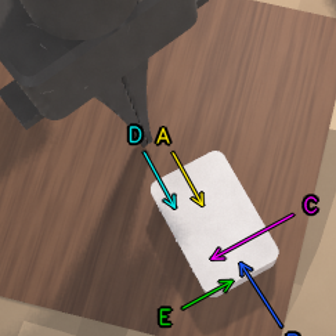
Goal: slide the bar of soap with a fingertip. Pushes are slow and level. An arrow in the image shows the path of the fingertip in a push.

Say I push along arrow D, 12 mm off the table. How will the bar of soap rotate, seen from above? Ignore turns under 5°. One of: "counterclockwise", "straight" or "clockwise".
counterclockwise
